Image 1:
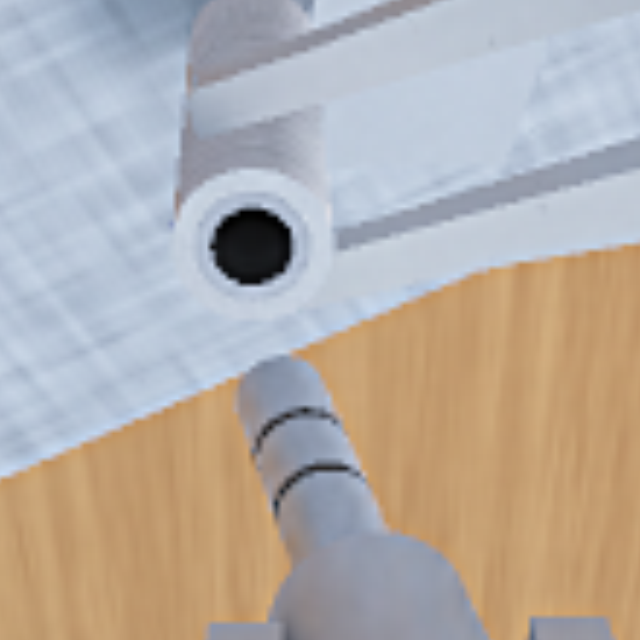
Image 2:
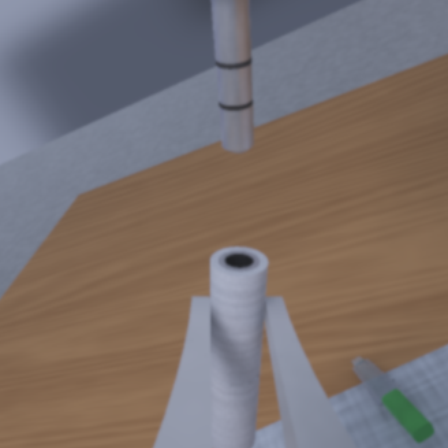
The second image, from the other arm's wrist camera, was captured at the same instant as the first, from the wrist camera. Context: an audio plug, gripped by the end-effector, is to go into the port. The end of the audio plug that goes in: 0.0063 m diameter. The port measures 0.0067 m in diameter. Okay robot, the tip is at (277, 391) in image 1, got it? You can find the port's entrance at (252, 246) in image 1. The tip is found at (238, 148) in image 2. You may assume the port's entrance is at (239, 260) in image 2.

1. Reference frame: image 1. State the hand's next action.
Swing the audio plug's back end 9° left and 2° towards the camera, pivoting on its tip. Shift the audio plug 1.8 mm left and 0.7 mm towards the camera. Then slide it straight in.
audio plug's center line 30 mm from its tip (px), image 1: (367, 620)
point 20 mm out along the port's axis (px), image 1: (252, 345)
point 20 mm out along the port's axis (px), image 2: (242, 176)
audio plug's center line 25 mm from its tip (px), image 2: (231, 11)
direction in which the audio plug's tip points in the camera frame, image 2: [0.09, 0.77, 0.63]
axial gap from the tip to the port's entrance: 26.4 mm
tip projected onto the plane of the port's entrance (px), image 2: (234, 264)
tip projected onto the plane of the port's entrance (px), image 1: (274, 254)

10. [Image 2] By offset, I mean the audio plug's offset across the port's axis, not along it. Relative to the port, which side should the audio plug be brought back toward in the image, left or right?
Right

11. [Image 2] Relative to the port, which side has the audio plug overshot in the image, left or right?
Left
